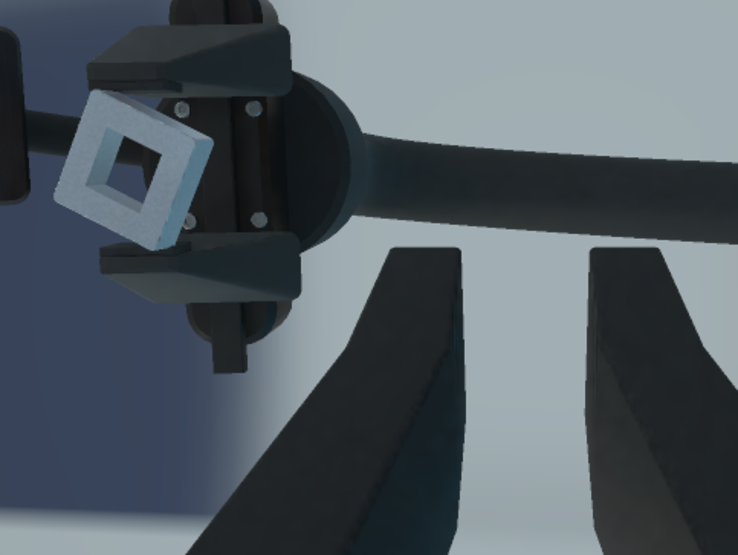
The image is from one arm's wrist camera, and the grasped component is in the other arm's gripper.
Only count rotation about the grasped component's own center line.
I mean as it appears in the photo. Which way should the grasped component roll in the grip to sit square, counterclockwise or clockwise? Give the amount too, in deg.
Counterclockwise, 26 degrees
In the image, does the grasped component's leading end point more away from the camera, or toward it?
Toward
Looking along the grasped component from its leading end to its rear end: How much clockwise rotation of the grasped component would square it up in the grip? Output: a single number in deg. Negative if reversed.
-26
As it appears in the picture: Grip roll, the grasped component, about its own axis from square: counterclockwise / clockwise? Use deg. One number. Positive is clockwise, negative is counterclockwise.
26
